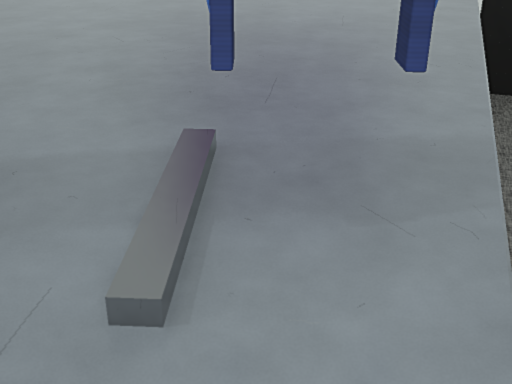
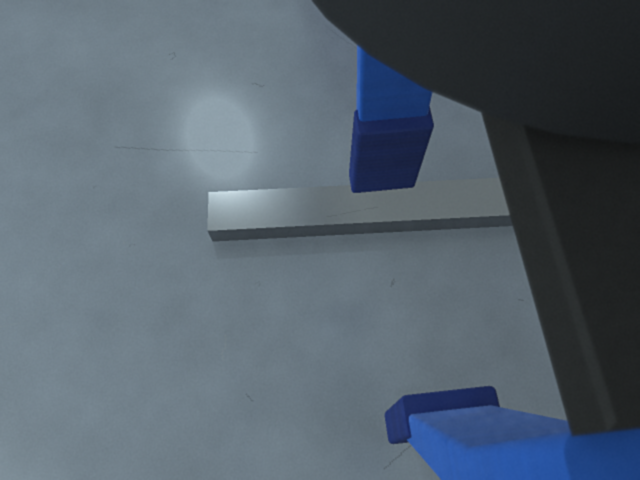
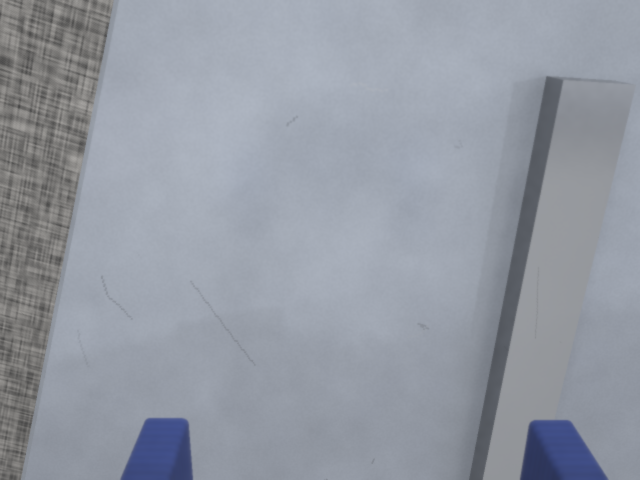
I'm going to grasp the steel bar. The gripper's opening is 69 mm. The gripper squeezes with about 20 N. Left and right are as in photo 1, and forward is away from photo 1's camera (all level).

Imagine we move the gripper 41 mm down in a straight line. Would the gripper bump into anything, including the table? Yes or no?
No
